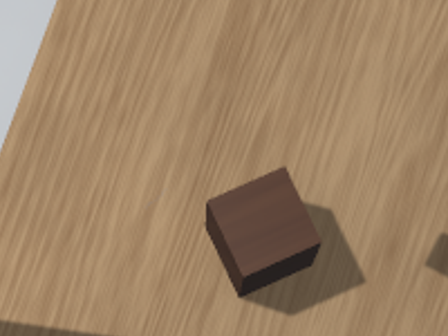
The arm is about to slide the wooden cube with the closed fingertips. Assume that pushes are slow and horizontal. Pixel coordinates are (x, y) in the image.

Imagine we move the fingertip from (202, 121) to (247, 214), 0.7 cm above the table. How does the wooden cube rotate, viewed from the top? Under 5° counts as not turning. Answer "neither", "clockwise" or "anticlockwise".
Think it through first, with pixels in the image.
In the image, it goes mostly down.
The center of mass is at (261, 234). Projected to the push's height, it's at (259, 240).
The push's line passes through the center of mass.
Pushing down, through the center of mass, slides it with almost no turn.
Answer: neither
